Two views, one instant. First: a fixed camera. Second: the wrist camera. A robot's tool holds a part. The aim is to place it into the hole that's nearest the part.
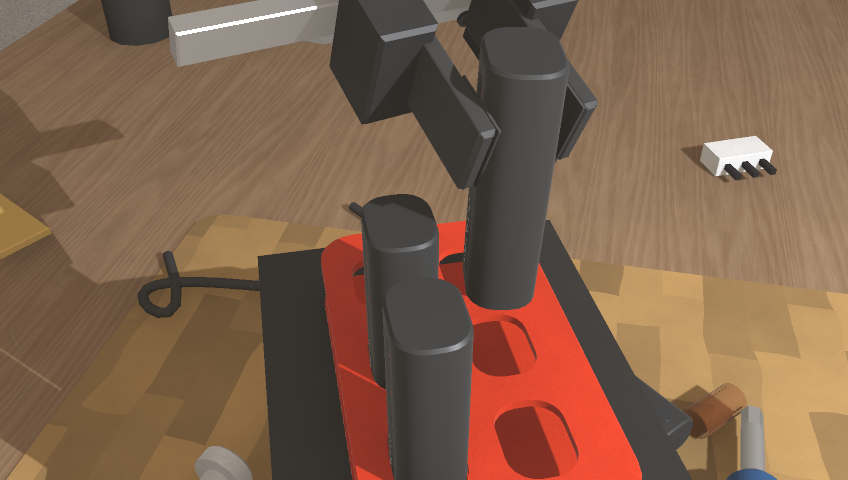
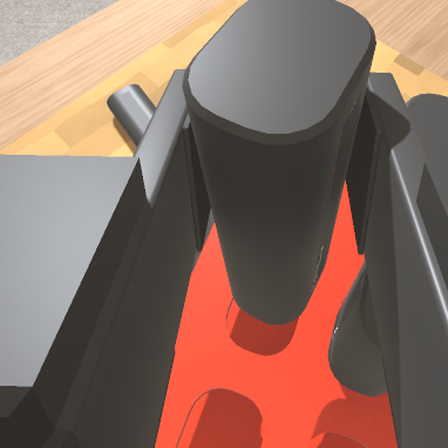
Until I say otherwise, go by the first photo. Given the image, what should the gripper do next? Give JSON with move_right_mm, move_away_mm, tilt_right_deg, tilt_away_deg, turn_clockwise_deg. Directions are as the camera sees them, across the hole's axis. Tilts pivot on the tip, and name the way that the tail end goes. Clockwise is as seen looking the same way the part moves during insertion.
{"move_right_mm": 1.8, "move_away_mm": 2.9, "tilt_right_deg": -2, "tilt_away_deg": 2, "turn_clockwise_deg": -9}
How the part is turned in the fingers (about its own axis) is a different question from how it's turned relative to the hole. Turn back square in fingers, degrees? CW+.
-26°
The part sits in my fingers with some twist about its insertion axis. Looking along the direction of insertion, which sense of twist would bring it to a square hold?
Counterclockwise
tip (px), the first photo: (497, 280)
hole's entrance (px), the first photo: (499, 344)
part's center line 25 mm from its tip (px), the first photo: (506, 205)
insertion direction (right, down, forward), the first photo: [0.01, 0.80, 0.60]
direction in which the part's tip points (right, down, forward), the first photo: [-0.03, 0.77, 0.63]
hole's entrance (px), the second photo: (266, 304)
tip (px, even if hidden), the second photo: (279, 269)
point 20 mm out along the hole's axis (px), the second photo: (265, 282)
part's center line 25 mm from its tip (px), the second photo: (280, 219)
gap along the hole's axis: 26.2 mm
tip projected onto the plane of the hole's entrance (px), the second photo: (278, 299)
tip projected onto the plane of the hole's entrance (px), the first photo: (492, 350)
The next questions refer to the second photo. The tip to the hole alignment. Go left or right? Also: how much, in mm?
3.2 mm left
